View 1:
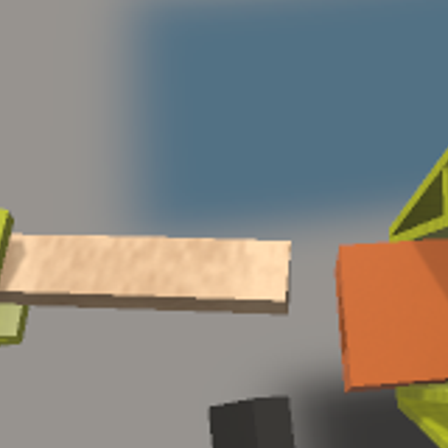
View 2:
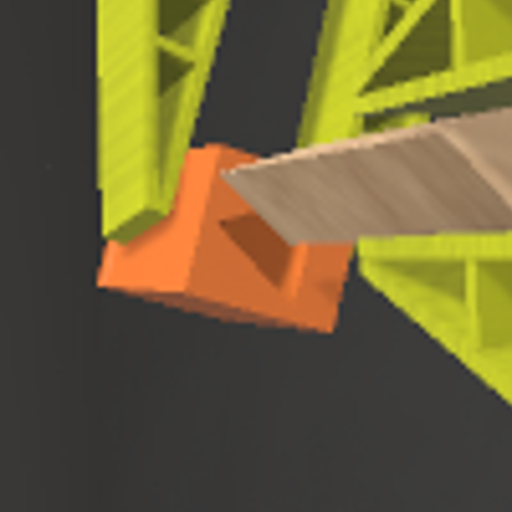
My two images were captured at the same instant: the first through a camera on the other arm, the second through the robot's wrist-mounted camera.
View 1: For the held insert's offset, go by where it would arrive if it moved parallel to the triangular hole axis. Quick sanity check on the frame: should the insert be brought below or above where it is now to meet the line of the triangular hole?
Below
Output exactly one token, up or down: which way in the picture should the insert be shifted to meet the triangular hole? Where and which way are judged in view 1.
down
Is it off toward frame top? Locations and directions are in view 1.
Yes
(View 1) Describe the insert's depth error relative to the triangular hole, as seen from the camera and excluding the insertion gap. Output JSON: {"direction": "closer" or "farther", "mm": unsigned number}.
{"direction": "closer", "mm": 3.9}
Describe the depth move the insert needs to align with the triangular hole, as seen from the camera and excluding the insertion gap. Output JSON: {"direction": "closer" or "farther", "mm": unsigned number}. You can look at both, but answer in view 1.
{"direction": "farther", "mm": 3.9}
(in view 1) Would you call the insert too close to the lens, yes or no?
Yes
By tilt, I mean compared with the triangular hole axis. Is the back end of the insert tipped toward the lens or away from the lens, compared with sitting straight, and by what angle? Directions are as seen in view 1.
Away from the lens, 2°
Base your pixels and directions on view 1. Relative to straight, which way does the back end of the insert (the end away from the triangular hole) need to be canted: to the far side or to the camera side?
Camera side
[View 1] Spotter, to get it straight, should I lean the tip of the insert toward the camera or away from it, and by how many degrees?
Away from the camera, 2°
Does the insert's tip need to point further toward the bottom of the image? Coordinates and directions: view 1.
No
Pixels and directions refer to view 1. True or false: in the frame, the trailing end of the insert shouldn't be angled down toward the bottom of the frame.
False
